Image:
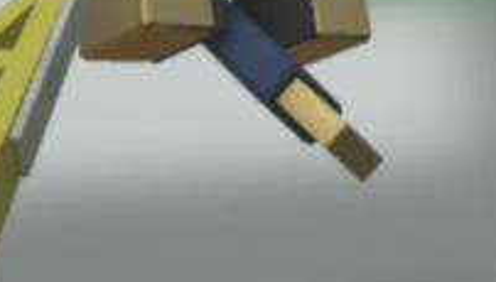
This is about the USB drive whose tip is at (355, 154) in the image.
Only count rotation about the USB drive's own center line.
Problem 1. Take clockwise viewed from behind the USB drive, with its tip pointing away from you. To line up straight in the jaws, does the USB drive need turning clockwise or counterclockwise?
clockwise
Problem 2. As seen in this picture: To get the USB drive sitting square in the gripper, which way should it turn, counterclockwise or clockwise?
counterclockwise
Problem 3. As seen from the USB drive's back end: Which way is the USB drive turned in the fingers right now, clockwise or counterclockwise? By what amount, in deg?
counterclockwise, 31.1 deg
